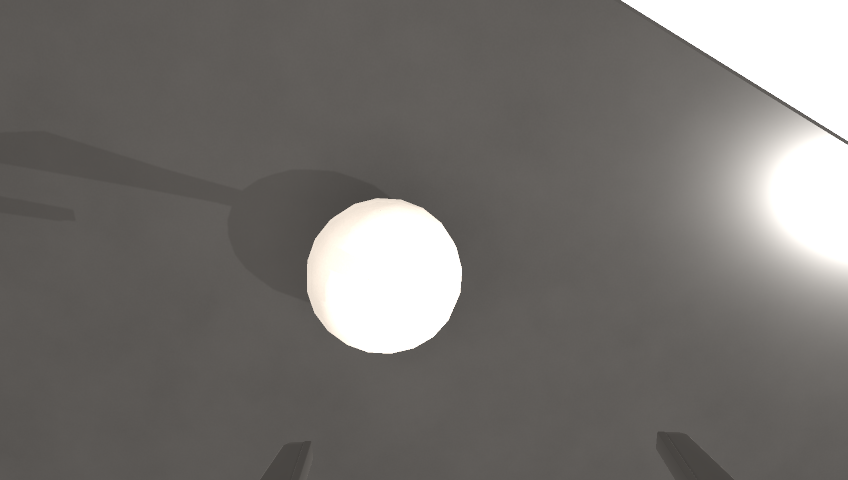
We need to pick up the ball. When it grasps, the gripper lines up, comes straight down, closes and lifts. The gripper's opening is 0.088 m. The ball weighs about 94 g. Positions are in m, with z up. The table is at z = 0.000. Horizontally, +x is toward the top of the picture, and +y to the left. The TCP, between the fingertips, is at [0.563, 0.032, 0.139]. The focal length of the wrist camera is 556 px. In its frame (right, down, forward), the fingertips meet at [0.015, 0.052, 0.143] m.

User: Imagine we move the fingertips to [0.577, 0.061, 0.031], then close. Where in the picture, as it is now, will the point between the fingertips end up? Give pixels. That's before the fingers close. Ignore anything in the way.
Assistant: [394, 260]

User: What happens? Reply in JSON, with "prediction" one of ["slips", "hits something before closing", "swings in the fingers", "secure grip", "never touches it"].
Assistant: {"prediction": "secure grip"}
